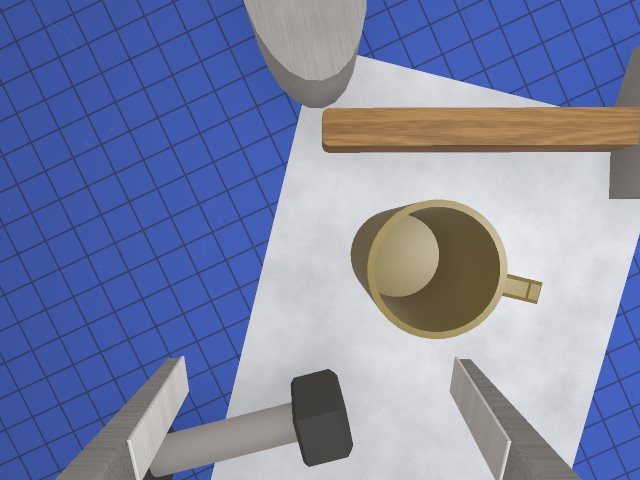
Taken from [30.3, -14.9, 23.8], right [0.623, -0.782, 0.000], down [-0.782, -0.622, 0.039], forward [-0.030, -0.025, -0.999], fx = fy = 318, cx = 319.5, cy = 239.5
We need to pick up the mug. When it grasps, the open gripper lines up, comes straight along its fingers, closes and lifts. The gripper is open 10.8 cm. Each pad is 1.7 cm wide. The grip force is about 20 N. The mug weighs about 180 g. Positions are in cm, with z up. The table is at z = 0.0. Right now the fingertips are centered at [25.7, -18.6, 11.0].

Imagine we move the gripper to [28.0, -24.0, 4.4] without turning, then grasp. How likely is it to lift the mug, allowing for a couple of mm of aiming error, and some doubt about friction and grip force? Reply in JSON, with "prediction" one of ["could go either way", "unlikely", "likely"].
{"prediction": "unlikely"}
